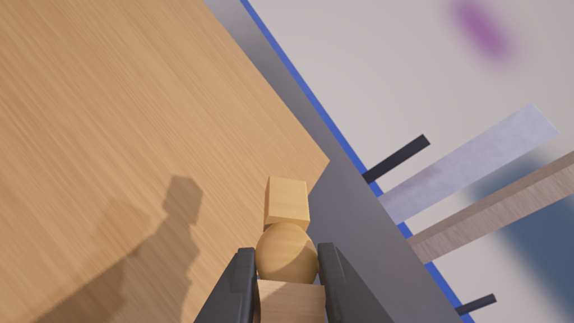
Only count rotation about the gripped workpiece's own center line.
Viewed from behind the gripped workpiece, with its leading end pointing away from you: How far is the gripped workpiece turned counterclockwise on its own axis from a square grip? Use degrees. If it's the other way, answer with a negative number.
-14.2
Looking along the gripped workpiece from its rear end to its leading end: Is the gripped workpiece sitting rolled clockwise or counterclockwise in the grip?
Clockwise
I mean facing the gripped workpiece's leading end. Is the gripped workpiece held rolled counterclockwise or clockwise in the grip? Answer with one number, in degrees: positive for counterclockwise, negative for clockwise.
+14.2
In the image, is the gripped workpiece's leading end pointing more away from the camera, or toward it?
Away
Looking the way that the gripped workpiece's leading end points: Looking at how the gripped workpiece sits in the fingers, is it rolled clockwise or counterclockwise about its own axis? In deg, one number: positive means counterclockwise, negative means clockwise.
-14.2
